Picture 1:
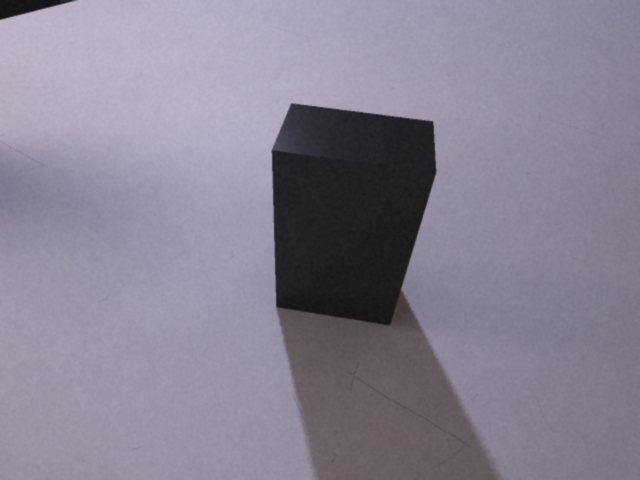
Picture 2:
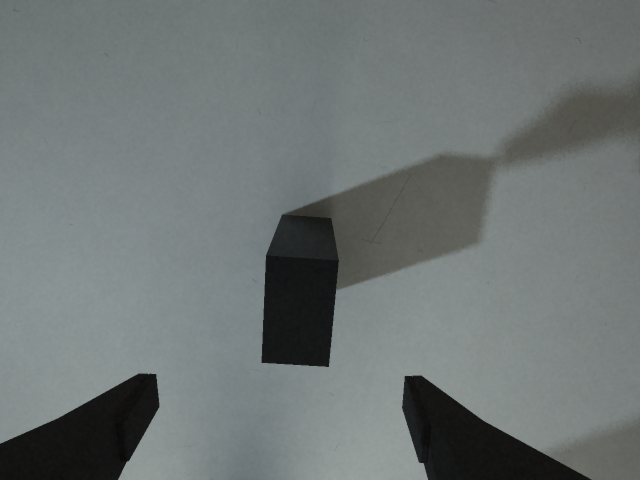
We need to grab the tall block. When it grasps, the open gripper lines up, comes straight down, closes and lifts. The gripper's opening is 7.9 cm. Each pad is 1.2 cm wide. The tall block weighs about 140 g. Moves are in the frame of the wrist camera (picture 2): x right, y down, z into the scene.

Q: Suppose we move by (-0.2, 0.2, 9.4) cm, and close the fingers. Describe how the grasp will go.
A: It's held firmly, and lifts cleanly.

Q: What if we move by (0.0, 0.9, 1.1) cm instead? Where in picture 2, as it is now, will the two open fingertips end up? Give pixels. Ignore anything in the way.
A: (171, 402) and (396, 403)

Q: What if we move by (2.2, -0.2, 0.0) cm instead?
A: (227, 385) and (471, 386)

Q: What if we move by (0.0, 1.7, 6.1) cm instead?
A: (211, 378) and (377, 379)

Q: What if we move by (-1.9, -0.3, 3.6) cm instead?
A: (147, 350) and (338, 352)

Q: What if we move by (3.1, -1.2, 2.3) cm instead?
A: (265, 334) and (472, 336)

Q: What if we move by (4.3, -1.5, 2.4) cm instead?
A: (295, 325) and (500, 327)

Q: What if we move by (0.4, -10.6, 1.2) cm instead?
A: (183, 74) and (407, 78)

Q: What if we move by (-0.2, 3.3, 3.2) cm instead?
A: (185, 442) and (381, 443)
